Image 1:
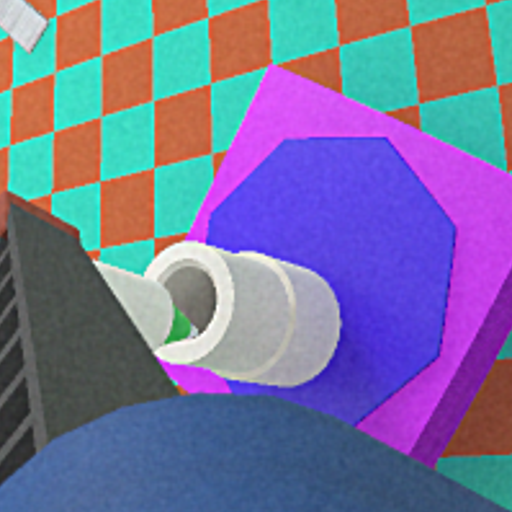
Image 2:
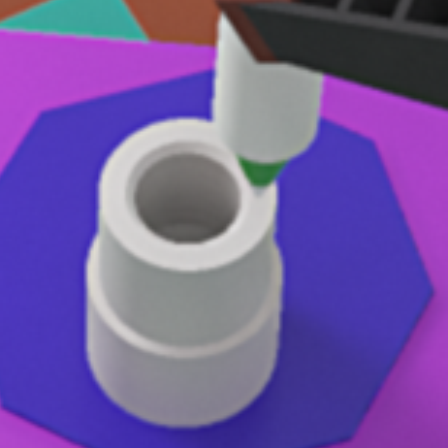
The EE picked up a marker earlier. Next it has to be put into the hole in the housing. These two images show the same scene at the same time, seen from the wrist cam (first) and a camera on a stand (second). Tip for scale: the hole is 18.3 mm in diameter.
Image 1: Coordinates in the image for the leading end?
(194, 332)
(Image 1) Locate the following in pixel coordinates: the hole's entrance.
(183, 302)
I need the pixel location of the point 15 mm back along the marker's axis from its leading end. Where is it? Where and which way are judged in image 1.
(156, 322)
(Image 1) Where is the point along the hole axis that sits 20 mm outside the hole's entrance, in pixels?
(130, 289)
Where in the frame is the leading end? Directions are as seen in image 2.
(258, 192)
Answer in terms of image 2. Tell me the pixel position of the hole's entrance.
(188, 193)
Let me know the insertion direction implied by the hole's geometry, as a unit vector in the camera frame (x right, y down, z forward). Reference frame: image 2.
[-0.03, 0.62, 0.78]
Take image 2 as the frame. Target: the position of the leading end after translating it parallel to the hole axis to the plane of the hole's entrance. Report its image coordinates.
(257, 213)
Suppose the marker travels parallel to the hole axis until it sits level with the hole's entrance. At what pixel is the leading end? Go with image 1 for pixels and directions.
(211, 335)
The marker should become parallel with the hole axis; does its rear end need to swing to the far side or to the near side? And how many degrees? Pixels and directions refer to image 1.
1.8° to the far side
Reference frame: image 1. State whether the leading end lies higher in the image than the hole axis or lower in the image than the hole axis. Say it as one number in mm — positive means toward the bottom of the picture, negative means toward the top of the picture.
6
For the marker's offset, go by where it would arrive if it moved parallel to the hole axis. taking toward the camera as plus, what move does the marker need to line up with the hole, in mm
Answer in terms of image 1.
-10 mm
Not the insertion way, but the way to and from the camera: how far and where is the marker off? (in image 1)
10 mm too close to the camera
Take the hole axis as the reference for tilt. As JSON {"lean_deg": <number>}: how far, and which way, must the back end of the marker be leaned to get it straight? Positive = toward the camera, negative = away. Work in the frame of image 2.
{"lean_deg": 2.9}
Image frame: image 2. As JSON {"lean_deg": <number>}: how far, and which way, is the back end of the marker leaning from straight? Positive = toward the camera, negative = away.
{"lean_deg": -2.9}
